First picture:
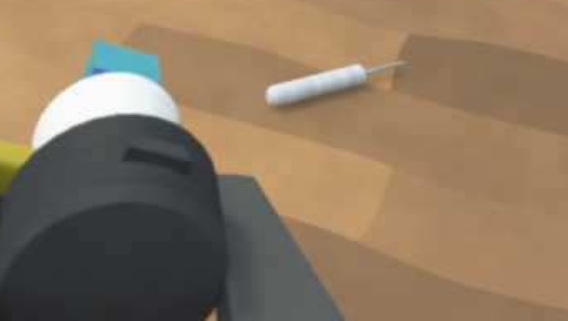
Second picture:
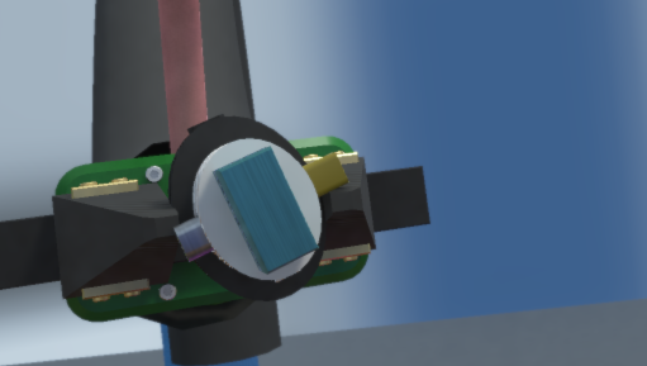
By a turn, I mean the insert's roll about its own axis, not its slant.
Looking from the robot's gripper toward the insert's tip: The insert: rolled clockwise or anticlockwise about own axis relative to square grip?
clockwise
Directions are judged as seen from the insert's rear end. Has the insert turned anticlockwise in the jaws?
no
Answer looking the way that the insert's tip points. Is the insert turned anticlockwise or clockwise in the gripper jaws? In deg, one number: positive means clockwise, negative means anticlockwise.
+18.2
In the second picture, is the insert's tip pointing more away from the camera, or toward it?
toward
